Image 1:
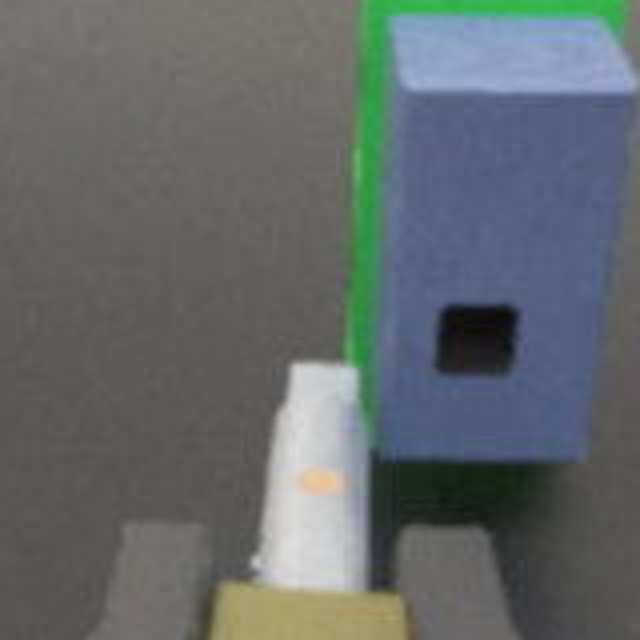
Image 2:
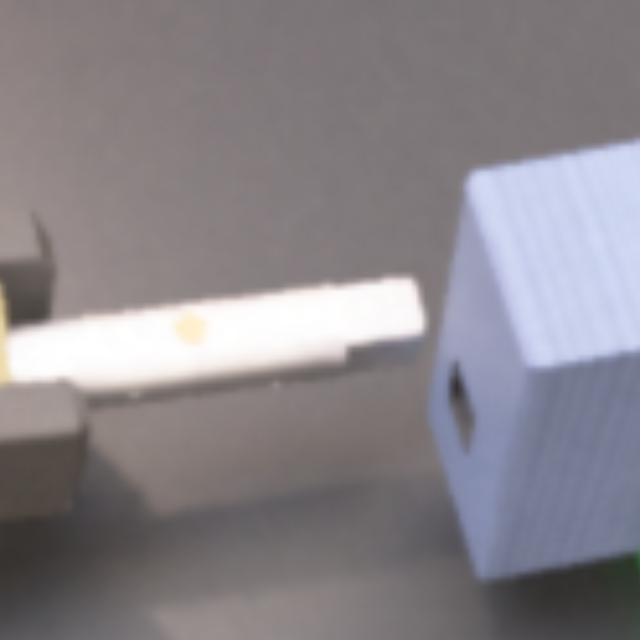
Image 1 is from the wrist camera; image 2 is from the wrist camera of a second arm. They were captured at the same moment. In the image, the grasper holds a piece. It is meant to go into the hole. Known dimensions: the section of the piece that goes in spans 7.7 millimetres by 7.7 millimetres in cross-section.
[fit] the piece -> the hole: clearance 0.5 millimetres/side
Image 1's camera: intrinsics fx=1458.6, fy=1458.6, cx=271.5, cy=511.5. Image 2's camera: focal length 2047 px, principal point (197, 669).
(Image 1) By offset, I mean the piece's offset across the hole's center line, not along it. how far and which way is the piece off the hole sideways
17 mm left

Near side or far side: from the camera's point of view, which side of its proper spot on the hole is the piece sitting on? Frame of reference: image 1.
Far side

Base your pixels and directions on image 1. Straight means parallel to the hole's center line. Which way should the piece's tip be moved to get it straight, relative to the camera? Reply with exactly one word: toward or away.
toward

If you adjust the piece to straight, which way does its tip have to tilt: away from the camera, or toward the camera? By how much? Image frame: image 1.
Toward the camera, 2 degrees

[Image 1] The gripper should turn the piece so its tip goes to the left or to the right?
So the tip goes to the left.

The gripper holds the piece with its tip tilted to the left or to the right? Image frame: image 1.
The tip is tilted to the right.
